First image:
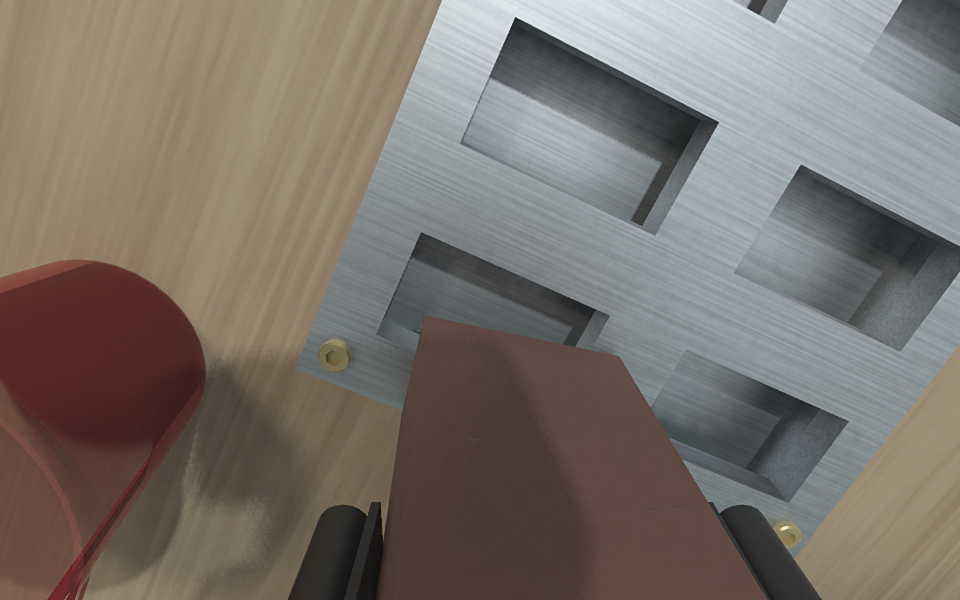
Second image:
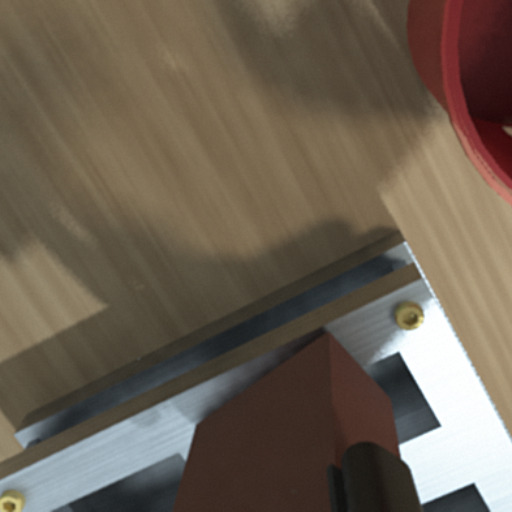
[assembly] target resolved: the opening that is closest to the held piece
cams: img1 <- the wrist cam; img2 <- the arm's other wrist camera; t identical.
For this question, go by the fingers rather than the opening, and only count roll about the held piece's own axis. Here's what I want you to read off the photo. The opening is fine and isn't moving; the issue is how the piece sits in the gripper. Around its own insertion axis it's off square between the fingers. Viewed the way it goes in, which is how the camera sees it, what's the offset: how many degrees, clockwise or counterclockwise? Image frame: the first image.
14 degrees clockwise
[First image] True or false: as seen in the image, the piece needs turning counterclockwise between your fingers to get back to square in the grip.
True
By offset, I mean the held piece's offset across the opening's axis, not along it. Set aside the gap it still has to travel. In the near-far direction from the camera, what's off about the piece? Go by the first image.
It's too far from the camera.
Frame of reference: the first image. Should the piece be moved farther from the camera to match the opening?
No
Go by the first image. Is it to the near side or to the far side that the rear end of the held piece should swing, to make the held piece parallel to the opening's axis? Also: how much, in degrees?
Near side, 1 degree
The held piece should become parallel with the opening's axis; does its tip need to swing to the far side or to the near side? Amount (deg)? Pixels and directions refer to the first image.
Far side, 1 degree
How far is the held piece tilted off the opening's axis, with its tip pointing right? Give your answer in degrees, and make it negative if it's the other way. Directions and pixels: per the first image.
-1
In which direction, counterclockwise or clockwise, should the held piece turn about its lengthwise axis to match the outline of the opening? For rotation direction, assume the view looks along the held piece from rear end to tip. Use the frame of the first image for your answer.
Clockwise
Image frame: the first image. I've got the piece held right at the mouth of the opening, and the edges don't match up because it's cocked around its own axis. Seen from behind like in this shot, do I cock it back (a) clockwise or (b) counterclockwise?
a
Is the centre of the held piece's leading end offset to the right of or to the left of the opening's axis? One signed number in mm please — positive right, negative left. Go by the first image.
1
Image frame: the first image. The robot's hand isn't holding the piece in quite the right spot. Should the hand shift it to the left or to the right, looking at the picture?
It should shift it to the left.
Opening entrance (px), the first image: (493, 325)
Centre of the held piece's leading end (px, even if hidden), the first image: (509, 382)
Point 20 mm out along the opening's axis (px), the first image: (499, 377)
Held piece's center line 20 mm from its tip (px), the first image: (521, 448)
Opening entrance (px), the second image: (342, 424)
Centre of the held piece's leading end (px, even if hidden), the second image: (291, 409)
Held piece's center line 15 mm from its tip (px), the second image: (288, 465)
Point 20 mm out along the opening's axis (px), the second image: (351, 503)
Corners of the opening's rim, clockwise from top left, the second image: (242, 422), (399, 350), (442, 426), (289, 492)
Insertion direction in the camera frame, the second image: [0.03, -0.28, 0.96]
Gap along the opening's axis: 1 mm
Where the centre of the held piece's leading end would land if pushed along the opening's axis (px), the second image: (291, 407)
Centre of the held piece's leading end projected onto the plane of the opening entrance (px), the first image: (508, 381)
